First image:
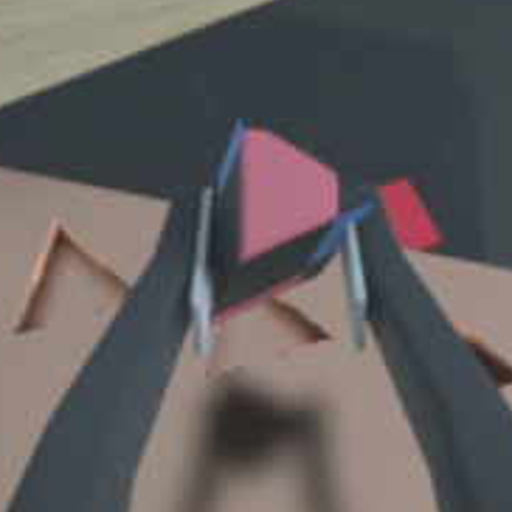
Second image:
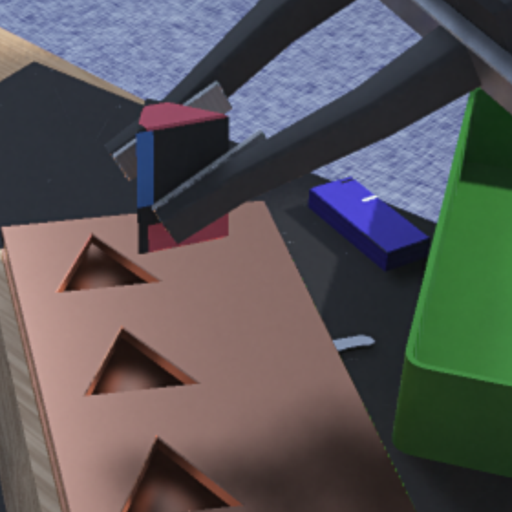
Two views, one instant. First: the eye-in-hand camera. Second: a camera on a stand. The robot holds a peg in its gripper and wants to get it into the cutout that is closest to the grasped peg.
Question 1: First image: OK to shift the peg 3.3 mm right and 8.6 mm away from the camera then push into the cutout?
Not yet. Tilt the peg's upper end 11° left and 3° away from the camera, pivoting on its leading end. Roll it 13° clockwise, as seen from its upper end. Then make that move, and guide it straight in.
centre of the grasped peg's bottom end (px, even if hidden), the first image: (244, 270)
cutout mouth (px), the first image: (257, 322)
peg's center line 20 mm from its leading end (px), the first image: (265, 231)
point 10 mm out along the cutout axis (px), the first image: (258, 307)
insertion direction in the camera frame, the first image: [-0.03, 0.49, 0.87]
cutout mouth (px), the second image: (135, 367)
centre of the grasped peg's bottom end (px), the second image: (170, 236)
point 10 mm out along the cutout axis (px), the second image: (135, 342)
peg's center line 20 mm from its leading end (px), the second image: (170, 172)
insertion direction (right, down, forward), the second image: [0.05, 0.82, 0.58]
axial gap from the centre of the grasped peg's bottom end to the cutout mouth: 50.1 mm
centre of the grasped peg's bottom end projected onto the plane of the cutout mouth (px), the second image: (164, 367)
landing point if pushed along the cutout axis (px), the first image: (244, 352)

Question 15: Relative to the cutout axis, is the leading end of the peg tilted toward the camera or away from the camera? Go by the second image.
toward

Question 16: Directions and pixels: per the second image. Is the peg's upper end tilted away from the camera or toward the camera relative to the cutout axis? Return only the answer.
away
